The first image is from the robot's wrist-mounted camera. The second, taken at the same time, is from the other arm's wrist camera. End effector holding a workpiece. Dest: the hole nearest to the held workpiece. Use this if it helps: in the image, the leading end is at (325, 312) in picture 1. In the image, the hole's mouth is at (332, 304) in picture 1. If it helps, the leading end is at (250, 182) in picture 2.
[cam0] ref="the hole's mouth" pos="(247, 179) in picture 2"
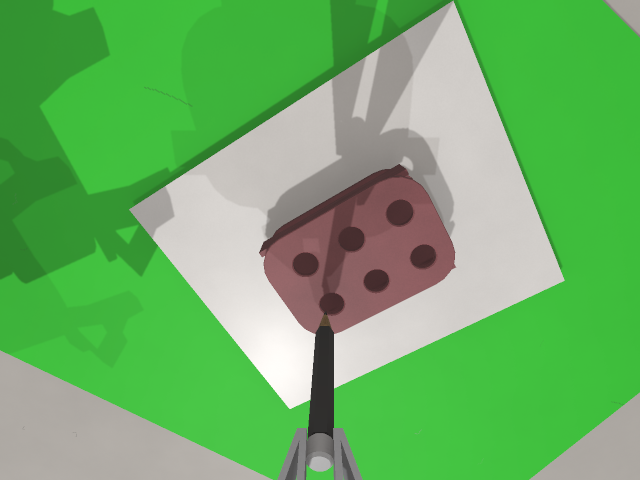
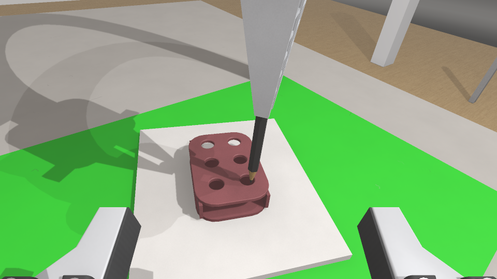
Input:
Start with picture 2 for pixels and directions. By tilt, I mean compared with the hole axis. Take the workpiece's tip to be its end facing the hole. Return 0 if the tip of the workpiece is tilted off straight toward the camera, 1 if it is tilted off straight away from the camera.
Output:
1

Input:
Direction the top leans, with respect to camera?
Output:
Toward the camera.

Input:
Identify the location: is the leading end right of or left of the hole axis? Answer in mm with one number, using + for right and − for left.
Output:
4

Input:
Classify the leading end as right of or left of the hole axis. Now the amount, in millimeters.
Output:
Right, 4 mm

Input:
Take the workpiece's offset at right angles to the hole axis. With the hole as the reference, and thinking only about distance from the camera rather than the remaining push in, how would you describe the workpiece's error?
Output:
Closer to the camera than the target

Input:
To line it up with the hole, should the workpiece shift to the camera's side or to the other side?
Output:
the other side

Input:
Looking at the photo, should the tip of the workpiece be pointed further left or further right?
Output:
It should be pointed further right.
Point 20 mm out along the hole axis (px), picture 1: (333, 324)
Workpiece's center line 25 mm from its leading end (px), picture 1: (324, 341)
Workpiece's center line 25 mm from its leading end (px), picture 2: (254, 162)
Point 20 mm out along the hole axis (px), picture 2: (248, 163)
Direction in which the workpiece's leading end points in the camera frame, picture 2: [-0.11, 0.75, 0.65]
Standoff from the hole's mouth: 1 mm
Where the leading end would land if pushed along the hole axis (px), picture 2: (250, 183)
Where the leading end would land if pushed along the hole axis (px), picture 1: (325, 311)

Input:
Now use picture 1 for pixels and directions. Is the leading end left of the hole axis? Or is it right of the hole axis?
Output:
Left

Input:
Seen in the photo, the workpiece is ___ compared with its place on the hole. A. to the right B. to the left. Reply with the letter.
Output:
B
